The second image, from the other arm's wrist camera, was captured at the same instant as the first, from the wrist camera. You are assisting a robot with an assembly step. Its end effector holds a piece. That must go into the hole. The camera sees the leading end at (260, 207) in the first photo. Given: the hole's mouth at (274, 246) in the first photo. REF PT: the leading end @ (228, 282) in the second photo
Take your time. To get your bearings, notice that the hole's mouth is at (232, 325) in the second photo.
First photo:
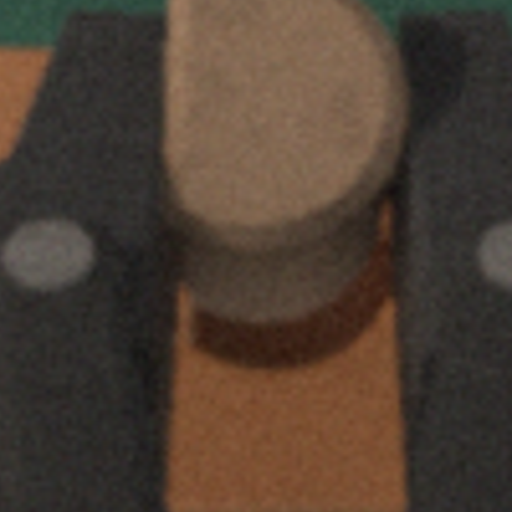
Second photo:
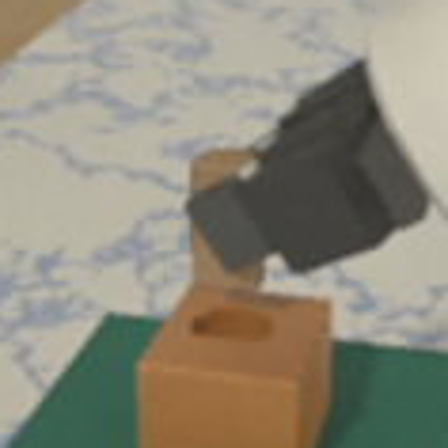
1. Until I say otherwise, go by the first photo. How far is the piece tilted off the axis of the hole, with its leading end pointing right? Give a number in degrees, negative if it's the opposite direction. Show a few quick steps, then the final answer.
Leading end at (260, 207)
30 mm back along its center line: (253, 99)
If it were straight, that would be at (252, 99)
The difference has a component of 1.1 px right
At about 17.97 px/mm, that's 1.1 / 17.97 = 0.1 mm
Its back end leans asin(0.1 / 30) = 0° that way
Final answer: 0
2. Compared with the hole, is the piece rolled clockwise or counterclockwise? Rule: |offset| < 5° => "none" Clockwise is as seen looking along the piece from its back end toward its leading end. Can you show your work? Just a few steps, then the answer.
Across its leading end, its midline runs from (182, 206) to (338, 207)
Matched to the hole, that would run from (182, 206) to (338, 207)
So it's rolled about 0°
Final answer: none
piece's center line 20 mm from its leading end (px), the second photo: (228, 203)
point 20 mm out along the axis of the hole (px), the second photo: (232, 249)
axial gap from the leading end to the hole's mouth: 11.6 mm
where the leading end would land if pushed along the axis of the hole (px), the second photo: (228, 326)
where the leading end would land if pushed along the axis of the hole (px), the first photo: (262, 237)
